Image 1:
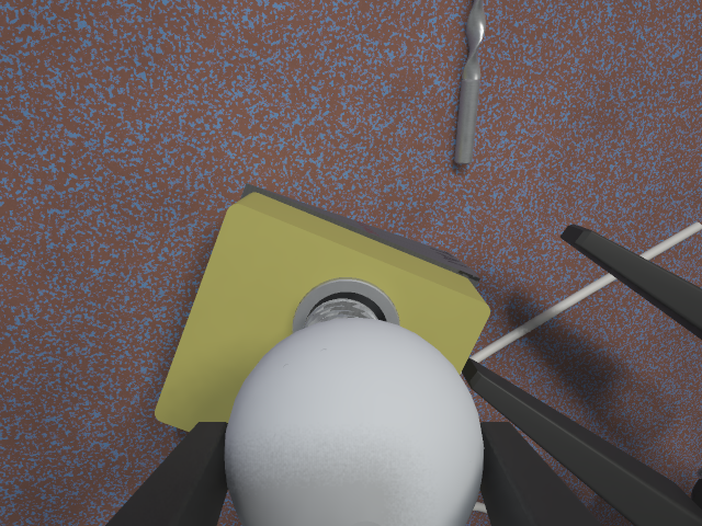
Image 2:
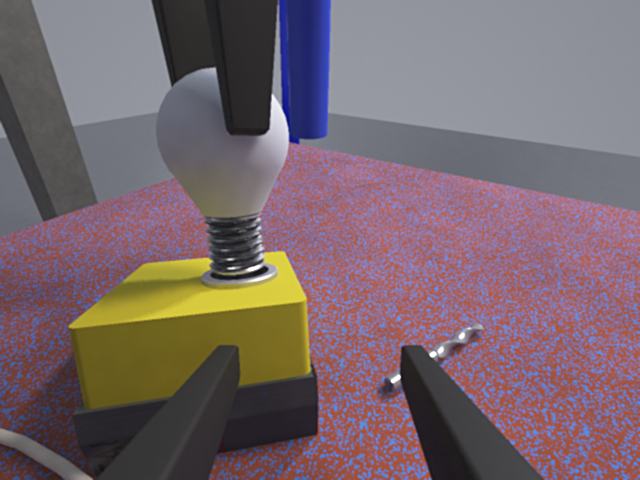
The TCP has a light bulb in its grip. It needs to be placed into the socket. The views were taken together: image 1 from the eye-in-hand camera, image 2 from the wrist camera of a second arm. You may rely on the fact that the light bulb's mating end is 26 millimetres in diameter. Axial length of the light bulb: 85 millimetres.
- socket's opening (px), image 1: [346, 331]
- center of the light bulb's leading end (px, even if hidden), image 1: [342, 335]
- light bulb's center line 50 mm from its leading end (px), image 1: [351, 423]
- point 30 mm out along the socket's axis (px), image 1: [344, 373]
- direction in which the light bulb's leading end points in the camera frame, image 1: [-0.06, -0.26, 0.96]
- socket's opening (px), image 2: [240, 271]
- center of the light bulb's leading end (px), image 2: [238, 266]
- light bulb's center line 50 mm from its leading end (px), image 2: [227, 157]
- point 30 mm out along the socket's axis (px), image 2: [234, 207]
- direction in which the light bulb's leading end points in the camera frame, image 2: [0.03, 0.97, 0.26]
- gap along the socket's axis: 2.2 mm
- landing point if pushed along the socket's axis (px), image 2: [238, 271]
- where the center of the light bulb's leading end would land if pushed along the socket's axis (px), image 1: [342, 332]

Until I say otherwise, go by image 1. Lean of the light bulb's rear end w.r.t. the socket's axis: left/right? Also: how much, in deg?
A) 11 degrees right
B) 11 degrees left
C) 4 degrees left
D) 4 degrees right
D

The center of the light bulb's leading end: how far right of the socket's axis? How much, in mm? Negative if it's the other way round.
-1.3

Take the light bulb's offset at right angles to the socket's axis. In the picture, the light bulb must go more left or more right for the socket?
More right

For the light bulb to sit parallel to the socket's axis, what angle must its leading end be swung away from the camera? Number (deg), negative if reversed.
1

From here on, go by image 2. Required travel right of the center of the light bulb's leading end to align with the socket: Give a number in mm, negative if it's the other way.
0.6
